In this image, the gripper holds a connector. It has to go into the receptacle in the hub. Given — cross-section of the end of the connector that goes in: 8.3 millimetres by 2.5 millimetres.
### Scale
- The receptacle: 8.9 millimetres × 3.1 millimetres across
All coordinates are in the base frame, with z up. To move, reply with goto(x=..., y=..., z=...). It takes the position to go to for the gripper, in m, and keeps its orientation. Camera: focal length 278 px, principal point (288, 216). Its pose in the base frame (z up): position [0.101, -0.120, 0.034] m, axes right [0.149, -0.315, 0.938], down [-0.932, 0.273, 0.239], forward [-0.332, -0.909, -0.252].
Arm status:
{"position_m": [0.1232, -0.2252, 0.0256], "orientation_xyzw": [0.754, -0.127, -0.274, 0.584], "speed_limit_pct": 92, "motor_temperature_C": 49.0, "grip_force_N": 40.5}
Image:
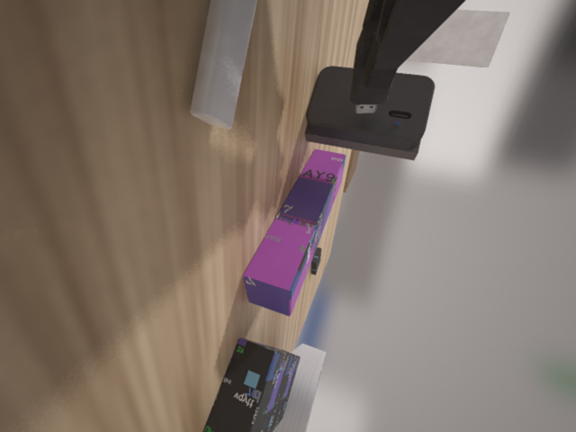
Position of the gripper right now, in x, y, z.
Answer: [0.1232, -0.2252, 0.0256]
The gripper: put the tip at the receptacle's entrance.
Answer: goto(x=0.1241, y=-0.2299, z=0.0391)
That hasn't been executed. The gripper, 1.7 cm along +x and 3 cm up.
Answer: goto(x=0.1402, y=-0.2252, z=0.0556)
